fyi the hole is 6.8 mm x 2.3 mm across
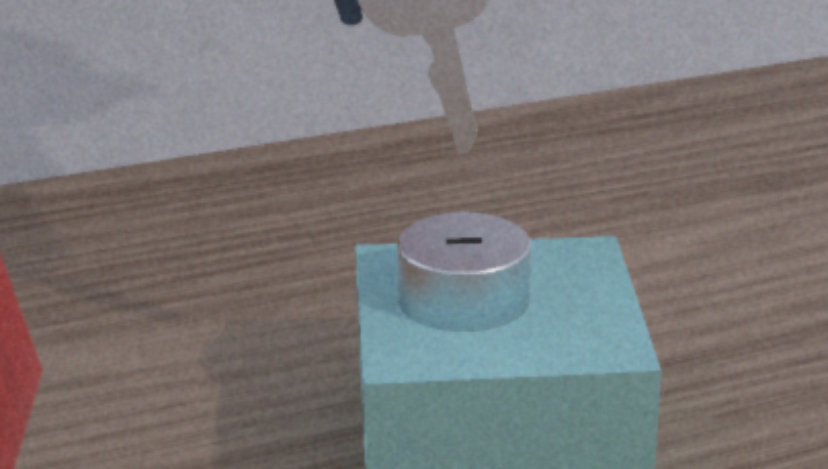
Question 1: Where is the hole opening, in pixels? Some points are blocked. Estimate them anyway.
[464, 241]
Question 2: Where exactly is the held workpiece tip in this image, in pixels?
[463, 151]
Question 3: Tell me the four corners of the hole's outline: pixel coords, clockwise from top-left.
[445, 238], [481, 237], [482, 243], [446, 244]
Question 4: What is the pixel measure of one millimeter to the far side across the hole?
2.5
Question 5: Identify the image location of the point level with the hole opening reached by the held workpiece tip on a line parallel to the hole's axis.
[463, 238]
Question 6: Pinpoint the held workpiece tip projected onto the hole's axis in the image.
[463, 153]
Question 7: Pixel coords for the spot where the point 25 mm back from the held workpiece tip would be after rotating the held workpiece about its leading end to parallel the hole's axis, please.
[463, 19]
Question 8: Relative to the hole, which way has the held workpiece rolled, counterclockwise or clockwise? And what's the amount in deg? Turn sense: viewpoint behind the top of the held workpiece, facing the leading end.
Clockwise, 2 degrees
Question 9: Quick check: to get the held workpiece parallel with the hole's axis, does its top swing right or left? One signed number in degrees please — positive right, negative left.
12
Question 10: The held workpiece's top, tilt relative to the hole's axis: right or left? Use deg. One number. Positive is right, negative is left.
-12
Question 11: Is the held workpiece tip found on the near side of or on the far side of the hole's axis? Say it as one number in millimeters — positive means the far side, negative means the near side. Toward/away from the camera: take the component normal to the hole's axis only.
1
